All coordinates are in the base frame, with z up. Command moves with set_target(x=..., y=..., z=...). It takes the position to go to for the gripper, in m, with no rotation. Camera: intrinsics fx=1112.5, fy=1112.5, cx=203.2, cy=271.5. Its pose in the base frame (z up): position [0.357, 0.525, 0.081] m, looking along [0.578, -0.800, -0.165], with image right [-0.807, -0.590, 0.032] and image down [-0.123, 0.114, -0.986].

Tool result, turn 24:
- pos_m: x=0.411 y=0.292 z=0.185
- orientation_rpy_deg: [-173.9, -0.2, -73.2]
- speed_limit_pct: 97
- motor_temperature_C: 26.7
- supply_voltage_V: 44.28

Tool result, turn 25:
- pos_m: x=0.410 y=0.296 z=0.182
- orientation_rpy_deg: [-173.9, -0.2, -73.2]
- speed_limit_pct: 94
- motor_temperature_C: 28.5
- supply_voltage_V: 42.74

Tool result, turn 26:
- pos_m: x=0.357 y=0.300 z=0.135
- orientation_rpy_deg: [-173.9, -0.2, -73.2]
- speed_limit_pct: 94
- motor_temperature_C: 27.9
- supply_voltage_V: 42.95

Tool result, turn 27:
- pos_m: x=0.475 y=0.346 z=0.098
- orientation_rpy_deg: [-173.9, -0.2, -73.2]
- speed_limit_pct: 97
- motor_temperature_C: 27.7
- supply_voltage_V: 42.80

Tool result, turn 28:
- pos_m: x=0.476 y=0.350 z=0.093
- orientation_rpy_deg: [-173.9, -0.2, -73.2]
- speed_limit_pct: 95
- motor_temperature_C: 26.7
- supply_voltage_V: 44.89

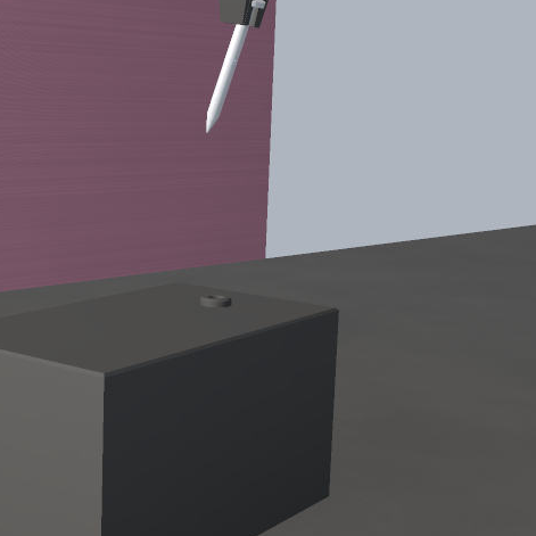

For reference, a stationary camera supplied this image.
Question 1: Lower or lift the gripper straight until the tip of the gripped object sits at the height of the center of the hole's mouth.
set_target(x=0.476, y=0.350, z=0.061)
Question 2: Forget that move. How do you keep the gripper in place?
set_target(x=0.476, y=0.350, z=0.093)
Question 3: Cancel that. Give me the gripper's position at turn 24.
x=0.411 y=0.292 z=0.185
